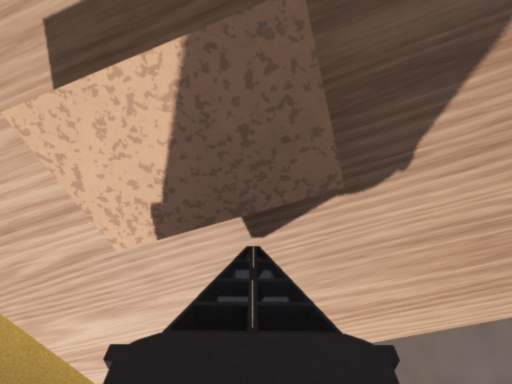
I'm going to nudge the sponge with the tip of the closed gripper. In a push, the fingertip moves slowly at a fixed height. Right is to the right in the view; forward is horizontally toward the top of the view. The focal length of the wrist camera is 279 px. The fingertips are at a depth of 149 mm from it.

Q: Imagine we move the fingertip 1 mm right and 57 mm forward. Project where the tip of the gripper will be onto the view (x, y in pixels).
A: (255, 155)

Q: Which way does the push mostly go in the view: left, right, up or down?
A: up

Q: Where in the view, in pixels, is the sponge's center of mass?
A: (193, 138)

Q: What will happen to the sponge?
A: It slides, and turns counterclockwise by about 15° (seen from above).

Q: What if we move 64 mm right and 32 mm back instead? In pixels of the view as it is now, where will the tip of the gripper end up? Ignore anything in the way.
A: (360, 290)

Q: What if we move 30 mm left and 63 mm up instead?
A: (163, 382)
